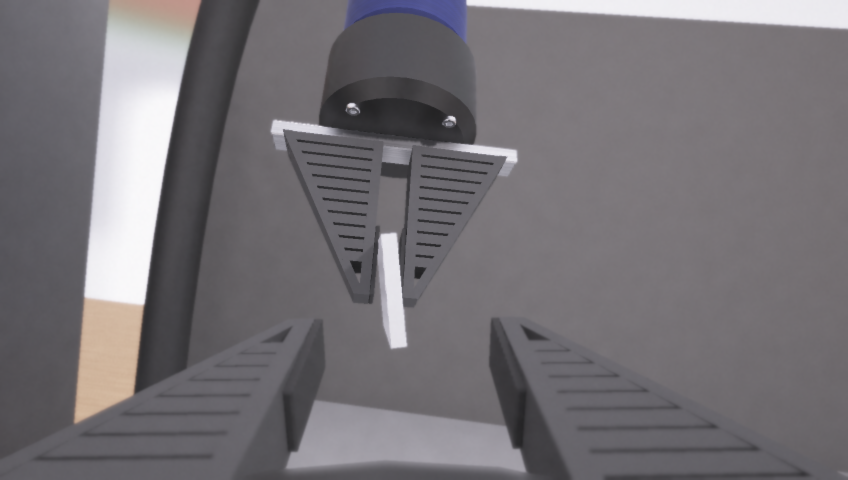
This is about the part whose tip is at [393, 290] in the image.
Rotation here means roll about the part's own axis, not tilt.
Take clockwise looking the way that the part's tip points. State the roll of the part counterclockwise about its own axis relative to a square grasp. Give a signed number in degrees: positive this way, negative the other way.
-11
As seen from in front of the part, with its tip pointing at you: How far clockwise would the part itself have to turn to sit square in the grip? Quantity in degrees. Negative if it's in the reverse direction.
+11
